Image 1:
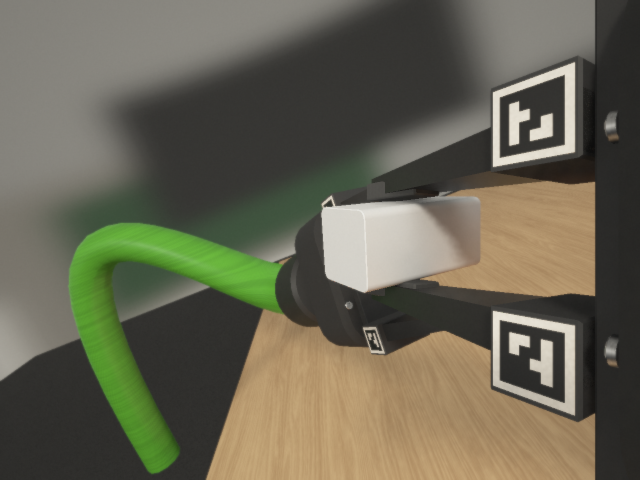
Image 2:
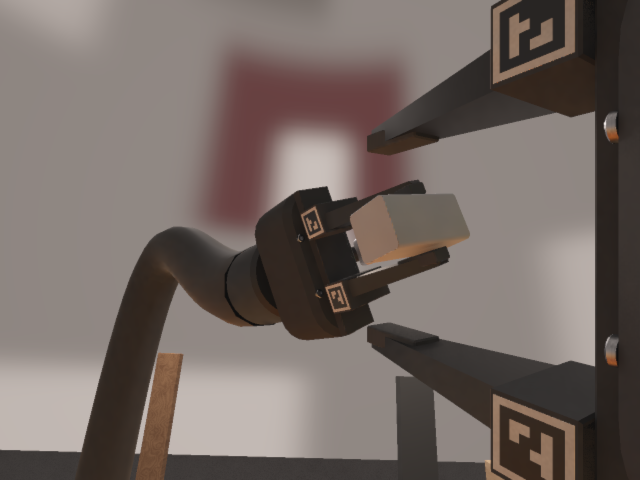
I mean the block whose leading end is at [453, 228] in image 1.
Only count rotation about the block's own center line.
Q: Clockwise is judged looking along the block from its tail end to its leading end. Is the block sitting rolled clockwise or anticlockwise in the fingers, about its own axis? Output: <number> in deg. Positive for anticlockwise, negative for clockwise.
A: -6
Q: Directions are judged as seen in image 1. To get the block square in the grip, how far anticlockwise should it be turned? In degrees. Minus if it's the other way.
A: 6
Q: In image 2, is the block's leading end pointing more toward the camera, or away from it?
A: toward
